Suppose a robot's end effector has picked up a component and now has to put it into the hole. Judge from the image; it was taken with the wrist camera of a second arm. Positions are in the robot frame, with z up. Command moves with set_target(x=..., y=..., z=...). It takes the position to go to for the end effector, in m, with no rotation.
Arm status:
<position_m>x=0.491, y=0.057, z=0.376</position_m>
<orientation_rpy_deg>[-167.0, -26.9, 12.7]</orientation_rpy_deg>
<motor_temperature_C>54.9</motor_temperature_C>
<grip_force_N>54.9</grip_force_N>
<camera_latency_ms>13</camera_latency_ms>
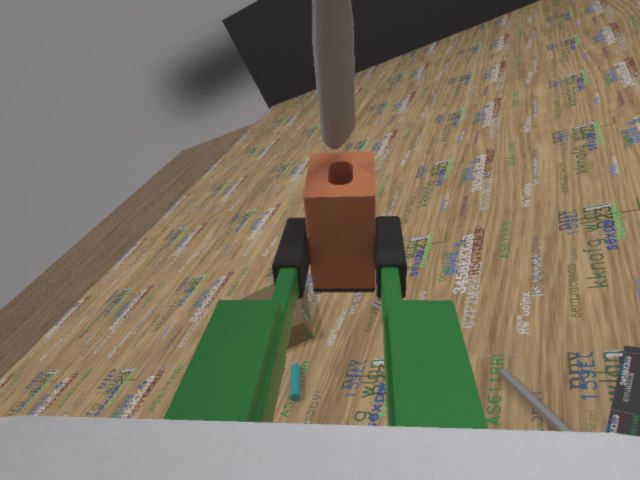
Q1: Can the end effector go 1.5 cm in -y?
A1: set_target(x=0.491, y=0.042, z=0.376)
